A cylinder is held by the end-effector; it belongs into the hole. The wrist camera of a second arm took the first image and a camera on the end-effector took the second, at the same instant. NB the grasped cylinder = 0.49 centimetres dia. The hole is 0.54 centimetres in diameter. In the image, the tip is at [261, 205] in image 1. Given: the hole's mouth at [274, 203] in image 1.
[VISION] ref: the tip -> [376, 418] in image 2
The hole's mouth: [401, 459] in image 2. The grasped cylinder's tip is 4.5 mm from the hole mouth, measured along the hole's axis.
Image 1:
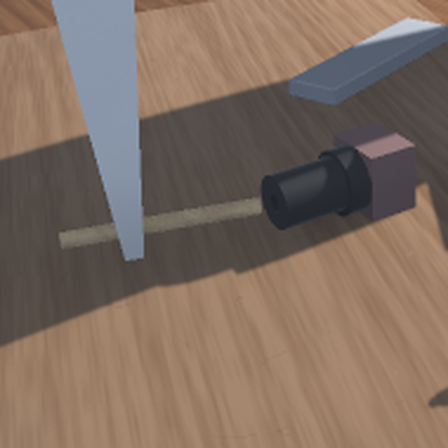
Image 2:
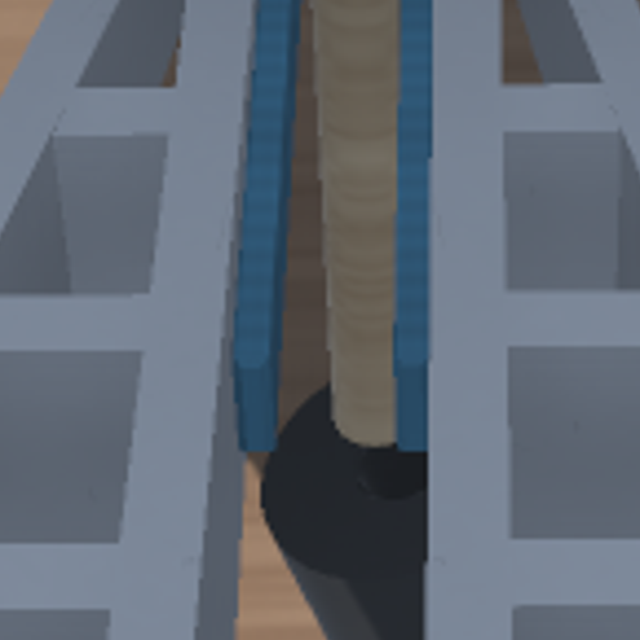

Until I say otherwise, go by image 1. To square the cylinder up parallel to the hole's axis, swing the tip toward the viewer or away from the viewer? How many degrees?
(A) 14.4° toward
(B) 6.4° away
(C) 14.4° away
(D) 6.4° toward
C
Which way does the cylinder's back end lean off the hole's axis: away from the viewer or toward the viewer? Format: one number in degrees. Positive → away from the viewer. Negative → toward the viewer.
+14.4
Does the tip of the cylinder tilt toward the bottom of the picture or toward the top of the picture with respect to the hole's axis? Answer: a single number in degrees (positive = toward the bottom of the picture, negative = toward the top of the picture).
+8.1
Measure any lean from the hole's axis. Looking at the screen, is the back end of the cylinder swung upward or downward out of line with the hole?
upward
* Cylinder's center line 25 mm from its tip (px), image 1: [179, 219]
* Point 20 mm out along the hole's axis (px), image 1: [215, 222]
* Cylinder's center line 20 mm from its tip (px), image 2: [366, 162]
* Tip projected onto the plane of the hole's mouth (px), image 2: [400, 468]
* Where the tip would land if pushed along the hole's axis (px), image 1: [274, 201]
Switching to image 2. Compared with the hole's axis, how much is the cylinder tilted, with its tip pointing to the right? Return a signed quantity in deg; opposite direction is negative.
-15.6
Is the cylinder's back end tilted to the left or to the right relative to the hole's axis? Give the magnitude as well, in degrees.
15.6° right
